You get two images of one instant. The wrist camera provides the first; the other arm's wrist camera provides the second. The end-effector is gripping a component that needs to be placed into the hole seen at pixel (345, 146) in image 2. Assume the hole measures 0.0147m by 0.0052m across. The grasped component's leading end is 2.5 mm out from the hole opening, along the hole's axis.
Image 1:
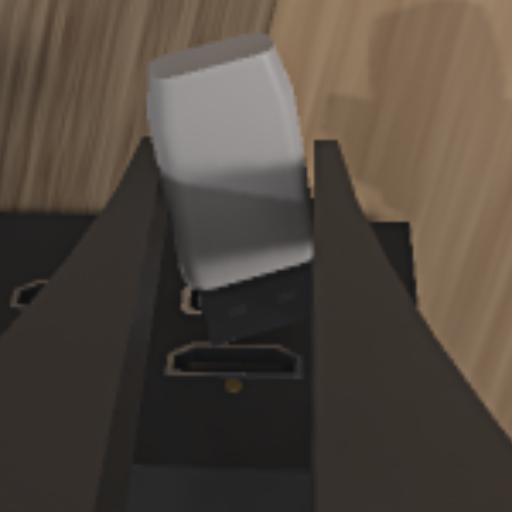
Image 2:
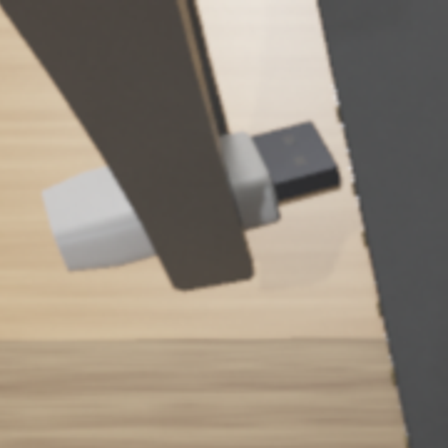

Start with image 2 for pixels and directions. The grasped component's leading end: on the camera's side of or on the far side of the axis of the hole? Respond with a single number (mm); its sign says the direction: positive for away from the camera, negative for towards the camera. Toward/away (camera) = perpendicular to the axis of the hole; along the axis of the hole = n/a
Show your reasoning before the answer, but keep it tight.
Image 2: tip at (329, 157), hole at (345, 146)
Image 1: tip at (262, 322), hole at (234, 360)
Let g be the gap along the axis, d the offset away from image 2's camera, and s the offset downward in image 2
s ≈ 1.1 mm
In image 2 it looks 2.5 mm out along the axis: 1.0 g = 2.5
In image 1 it looks 3.4 mm across the axis (right is positive): 0.74 d - 0.67 s = 3.4
Solving: g = 2.5 mm, d = 5.6 mm
So: 5.6
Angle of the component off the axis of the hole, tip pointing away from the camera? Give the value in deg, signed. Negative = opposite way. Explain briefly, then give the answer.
If it were straight, the component would be seen about 91° from end-on
It's seen about 83° from end-on
Its rear end leans 91 - 83 = 8° towards the camera, so its tip points away from the camera
So: 8
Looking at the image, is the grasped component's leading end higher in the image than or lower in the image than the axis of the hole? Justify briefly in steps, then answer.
Tip at (329, 157), hole at (345, 146)
Gap along the axis ≈ 2.5 mm
Pushed straight in, it lands at (347, 154)
Its miss has a component of 8.6 px down in the image
Scale that way ≈ 8.01 px/mm
Offset = 8.6 / 8.01 = 1.1 mm
So: lower
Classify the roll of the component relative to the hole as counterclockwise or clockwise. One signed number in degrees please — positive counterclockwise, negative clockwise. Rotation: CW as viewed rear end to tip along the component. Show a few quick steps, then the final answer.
Across its tip, its midline runs from (325, 142) to (332, 172)
Matched to the hole, that would run from (327, 144) to (331, 169)
So it's rolled about 17° counterclockwise
So: 17
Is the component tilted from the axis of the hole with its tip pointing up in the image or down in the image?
up
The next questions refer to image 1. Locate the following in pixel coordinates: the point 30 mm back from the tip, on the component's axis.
(221, 108)
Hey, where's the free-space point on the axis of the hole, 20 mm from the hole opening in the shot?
(234, 217)
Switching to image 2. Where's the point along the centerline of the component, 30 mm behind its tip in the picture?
(107, 217)
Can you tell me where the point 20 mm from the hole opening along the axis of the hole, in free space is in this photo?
(192, 171)
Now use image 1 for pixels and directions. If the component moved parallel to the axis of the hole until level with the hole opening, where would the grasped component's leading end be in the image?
(262, 339)
